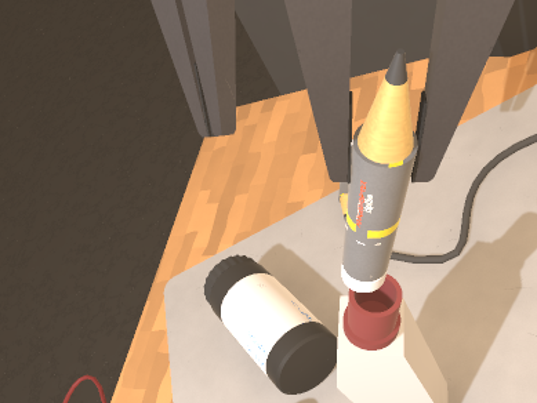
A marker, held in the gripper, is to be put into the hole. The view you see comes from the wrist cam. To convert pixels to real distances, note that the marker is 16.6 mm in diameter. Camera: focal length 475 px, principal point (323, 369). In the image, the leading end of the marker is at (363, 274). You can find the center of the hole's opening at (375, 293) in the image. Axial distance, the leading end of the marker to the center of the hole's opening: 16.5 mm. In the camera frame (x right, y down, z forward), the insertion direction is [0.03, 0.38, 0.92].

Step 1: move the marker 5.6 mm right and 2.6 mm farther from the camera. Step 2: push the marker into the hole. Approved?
No. Swing the marker's rear end 2 deg left, pivoting on its leading end. Then make that move, and slide it straight in.
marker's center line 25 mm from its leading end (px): (370, 233)
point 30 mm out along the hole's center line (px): (381, 248)
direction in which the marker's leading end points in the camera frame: [-0.01, 0.36, 0.93]
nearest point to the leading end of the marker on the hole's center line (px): (378, 270)
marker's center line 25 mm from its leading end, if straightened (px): (367, 231)
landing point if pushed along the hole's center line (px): (361, 297)
